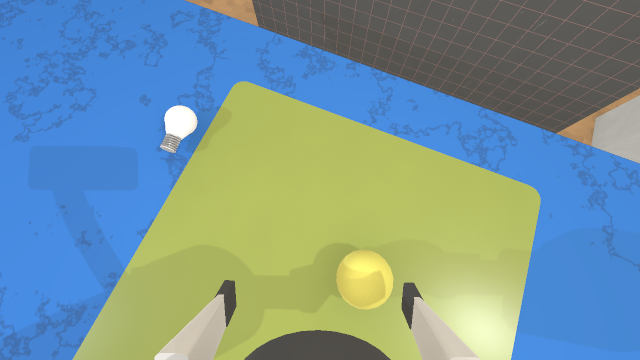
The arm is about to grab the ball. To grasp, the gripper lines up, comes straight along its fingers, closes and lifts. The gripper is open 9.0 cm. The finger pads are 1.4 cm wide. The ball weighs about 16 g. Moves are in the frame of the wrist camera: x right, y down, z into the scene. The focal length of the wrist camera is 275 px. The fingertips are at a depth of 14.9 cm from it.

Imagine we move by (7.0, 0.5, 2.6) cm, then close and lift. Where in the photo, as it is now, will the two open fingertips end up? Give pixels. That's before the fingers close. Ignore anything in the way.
(358, 283) and (500, 285)

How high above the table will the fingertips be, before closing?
2.4 cm

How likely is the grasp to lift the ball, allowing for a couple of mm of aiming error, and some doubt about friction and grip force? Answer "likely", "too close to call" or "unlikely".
unlikely
